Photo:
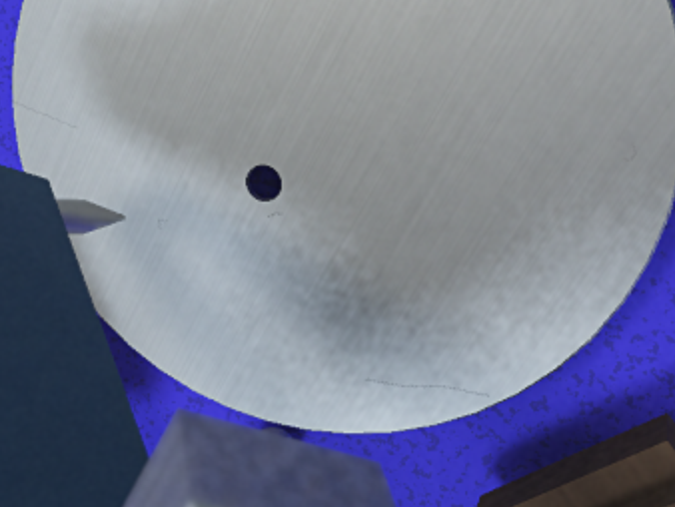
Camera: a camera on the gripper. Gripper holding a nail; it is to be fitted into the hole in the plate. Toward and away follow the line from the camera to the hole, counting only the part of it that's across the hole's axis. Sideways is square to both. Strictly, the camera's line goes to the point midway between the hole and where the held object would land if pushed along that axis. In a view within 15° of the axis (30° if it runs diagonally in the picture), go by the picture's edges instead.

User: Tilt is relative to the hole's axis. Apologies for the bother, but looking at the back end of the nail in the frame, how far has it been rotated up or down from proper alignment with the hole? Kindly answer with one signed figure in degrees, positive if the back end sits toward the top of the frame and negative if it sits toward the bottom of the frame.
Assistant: +23°
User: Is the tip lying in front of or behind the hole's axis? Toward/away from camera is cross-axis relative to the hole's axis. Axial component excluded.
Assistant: Behind
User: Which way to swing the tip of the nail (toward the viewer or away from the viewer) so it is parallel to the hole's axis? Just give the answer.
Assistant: Away
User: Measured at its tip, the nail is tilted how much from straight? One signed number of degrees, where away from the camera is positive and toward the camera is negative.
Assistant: -17°
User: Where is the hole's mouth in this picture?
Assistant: (263, 183)
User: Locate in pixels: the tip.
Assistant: (123, 217)
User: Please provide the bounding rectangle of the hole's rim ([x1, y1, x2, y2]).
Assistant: [245, 164, 281, 201]
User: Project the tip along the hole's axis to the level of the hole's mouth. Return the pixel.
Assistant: (169, 193)
